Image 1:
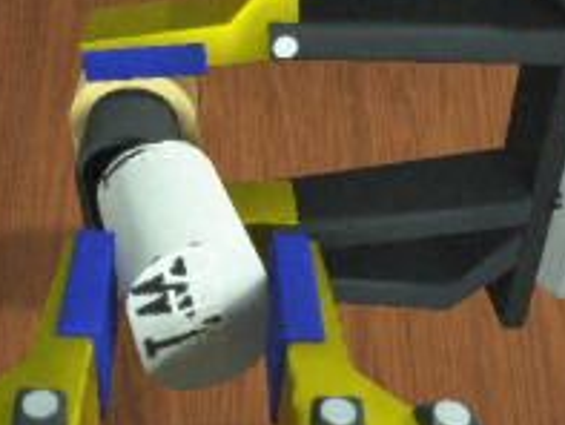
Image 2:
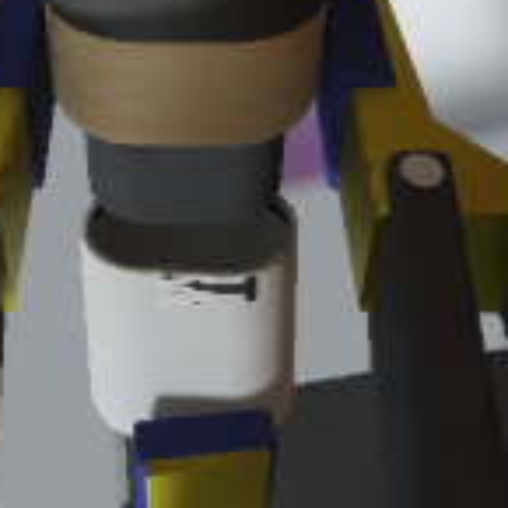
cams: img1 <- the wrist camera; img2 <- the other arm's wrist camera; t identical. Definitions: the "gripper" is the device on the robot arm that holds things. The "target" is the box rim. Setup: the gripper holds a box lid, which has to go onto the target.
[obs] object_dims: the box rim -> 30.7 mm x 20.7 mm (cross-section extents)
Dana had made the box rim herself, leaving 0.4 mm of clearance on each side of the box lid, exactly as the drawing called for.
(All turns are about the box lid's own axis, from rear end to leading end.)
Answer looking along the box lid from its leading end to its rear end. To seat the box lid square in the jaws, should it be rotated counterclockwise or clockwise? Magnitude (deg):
Counterclockwise, 10°

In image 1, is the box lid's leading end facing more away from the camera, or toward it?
Away

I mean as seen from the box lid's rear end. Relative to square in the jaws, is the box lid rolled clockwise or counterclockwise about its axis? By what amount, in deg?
Counterclockwise, 10°

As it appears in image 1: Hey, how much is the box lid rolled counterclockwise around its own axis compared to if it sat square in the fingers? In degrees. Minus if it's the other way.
+10
